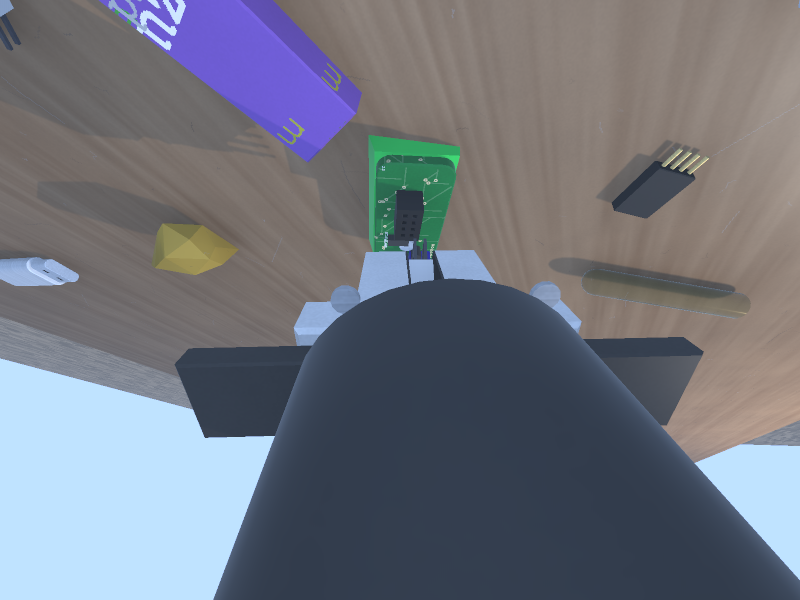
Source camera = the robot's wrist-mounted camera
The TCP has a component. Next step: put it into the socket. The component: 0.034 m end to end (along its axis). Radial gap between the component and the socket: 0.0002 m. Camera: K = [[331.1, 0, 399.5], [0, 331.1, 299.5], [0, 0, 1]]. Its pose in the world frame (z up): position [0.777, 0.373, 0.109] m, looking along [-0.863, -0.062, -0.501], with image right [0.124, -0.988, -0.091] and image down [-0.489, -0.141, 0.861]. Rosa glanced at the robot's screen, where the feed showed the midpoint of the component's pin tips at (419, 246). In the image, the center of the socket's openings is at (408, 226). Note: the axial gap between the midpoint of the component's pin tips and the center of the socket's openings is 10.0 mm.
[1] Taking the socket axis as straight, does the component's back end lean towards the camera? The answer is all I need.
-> No
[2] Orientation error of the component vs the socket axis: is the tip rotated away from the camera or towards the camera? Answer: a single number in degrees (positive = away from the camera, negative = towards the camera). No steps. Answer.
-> -8
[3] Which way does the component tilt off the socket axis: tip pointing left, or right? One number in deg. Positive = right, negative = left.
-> 2
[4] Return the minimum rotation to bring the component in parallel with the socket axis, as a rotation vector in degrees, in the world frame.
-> [0, 8, 1]
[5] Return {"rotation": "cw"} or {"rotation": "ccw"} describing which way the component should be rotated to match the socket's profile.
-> {"rotation": "cw"}
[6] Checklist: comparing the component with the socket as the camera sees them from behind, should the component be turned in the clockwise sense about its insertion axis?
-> Yes
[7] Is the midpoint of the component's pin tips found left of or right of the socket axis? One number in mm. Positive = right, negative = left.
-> 3.5
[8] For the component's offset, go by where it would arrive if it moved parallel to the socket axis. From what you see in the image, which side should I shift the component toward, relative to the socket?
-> The left
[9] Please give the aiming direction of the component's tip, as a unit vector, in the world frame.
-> [0.14, 0.11, -0.98]
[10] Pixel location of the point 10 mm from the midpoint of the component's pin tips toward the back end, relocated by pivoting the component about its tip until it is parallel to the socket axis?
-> (420, 269)
